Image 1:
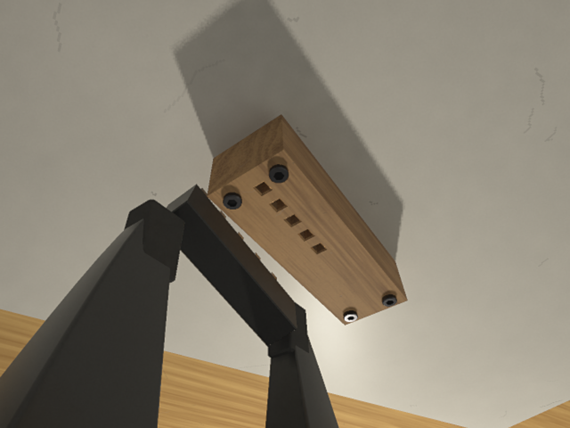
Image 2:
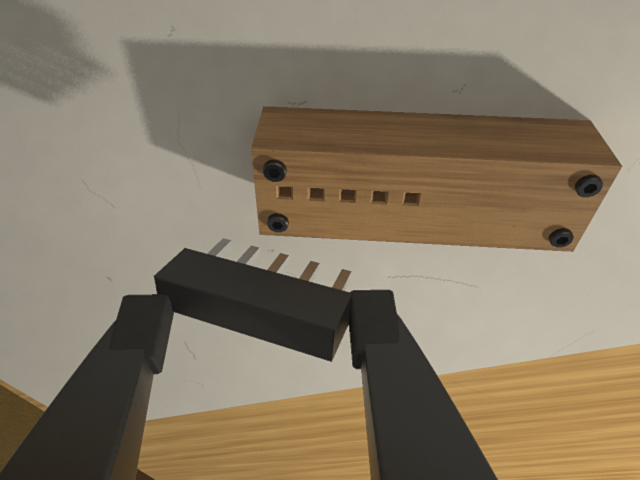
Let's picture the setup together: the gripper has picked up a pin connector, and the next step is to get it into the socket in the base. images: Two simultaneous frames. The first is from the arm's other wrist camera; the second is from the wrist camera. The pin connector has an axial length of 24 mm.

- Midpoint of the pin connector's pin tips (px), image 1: [237, 236]
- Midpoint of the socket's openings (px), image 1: [292, 220]
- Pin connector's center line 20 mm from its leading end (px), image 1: [231, 271]
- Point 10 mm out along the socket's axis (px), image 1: [294, 243]
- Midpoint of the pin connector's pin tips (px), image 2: [284, 257]
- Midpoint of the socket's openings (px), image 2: [347, 196]
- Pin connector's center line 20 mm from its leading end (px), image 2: [247, 307]
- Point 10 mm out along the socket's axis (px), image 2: [346, 222]
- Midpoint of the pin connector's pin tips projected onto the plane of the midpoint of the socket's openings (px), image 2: [290, 221]
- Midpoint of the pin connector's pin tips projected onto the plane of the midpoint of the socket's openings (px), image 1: [240, 205]
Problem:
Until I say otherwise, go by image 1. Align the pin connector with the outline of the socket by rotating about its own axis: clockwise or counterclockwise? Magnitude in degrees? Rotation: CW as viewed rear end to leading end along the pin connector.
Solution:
0°
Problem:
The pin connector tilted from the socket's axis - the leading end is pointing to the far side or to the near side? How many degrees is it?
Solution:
Far side, 20°
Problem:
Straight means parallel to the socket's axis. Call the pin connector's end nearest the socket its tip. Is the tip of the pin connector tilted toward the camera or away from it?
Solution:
away
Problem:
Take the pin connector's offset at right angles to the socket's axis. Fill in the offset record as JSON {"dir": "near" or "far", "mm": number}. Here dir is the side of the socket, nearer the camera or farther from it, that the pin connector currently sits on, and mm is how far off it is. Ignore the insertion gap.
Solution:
{"dir": "near", "mm": 6}
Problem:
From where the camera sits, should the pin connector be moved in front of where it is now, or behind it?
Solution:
behind
